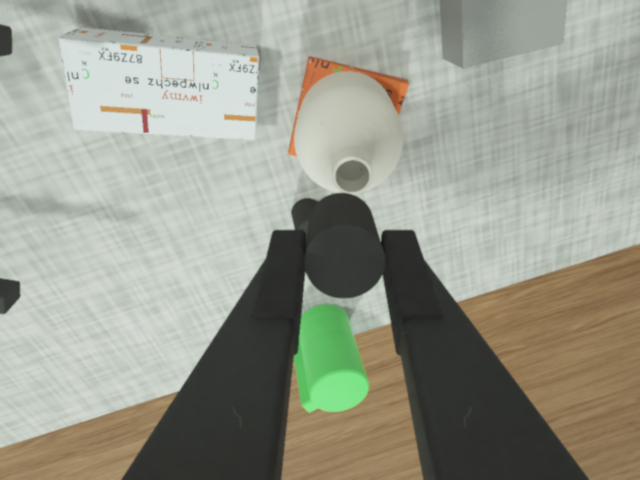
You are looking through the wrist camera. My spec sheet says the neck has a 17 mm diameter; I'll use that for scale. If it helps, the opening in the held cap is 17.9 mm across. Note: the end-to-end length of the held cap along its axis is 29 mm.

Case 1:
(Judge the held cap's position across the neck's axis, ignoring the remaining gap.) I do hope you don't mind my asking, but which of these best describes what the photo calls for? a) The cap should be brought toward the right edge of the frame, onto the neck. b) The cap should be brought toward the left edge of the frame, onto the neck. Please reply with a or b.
a
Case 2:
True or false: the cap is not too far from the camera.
True
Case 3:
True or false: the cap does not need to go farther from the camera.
False
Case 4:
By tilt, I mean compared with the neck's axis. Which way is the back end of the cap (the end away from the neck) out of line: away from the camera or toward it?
Toward it
